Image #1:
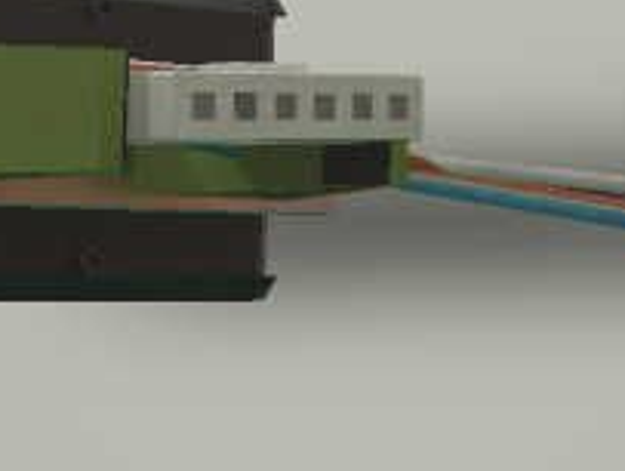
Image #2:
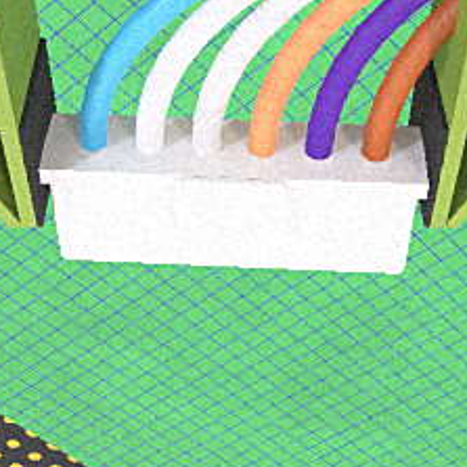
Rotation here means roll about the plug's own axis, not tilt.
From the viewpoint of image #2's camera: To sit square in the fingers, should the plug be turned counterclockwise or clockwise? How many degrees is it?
3° counterclockwise
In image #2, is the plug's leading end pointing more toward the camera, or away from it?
away
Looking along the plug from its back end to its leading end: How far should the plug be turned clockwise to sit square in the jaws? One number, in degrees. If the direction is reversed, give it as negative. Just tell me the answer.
-3
